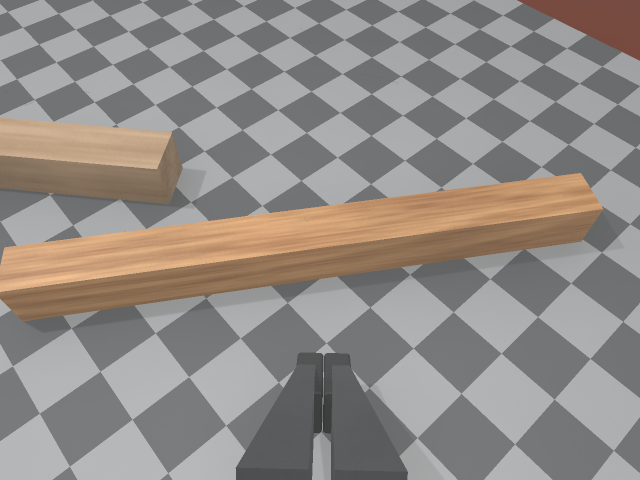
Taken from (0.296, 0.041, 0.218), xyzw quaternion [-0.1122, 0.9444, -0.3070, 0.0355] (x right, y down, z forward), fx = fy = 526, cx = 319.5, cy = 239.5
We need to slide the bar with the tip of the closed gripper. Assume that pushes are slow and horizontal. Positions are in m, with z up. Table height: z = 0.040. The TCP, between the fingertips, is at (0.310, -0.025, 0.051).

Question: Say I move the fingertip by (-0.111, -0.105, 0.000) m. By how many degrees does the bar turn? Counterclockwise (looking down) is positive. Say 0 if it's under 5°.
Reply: 0

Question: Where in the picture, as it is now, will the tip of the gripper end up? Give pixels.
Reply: (639, 197)
